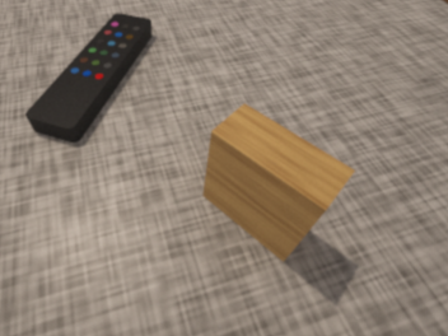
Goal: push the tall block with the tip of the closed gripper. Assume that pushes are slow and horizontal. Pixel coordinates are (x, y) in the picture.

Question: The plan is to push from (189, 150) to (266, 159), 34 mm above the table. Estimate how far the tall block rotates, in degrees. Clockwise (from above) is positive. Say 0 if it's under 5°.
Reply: 30
